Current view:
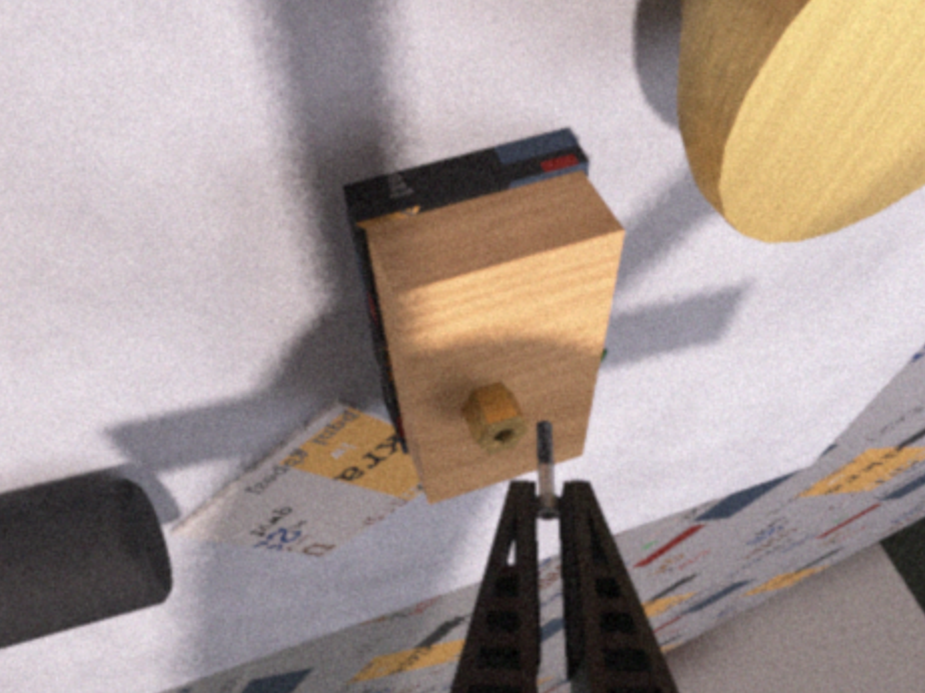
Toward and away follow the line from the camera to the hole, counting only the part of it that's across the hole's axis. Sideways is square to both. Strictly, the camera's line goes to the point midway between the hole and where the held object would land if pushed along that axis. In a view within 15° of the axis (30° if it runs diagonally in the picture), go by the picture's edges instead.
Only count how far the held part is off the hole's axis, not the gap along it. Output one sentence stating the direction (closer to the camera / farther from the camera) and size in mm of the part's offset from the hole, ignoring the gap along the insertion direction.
The part is 2.4 mm closer to the camera.
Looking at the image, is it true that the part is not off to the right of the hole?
No
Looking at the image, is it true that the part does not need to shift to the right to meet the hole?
Yes
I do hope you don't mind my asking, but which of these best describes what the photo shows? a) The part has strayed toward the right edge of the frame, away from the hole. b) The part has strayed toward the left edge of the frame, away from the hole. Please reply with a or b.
a
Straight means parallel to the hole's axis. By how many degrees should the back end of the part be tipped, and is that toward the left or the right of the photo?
20°, toward the right.
